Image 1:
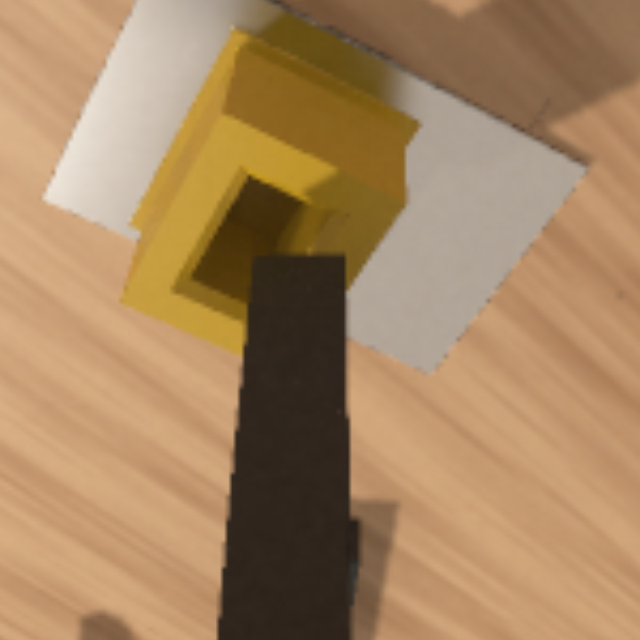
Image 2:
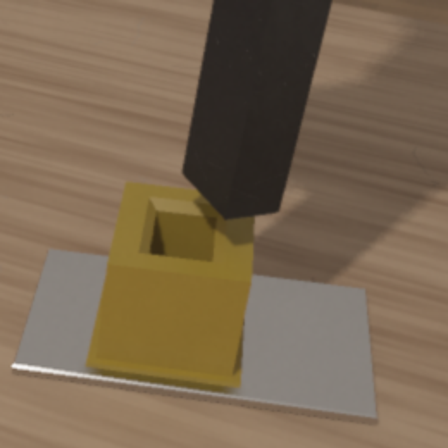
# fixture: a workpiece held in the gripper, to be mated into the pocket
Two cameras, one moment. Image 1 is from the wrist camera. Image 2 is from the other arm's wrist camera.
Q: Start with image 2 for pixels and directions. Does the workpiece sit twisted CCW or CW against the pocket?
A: It sits twisted 30° CCW.
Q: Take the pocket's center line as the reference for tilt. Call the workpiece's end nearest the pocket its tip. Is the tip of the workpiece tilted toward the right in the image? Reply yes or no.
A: no
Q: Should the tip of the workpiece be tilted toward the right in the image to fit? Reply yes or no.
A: yes
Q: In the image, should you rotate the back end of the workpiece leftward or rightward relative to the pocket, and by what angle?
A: Leftward, 2°
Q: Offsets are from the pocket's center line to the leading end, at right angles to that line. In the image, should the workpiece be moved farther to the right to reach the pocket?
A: No
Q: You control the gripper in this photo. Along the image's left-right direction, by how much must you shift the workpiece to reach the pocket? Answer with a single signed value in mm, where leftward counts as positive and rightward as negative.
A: +7.7 mm
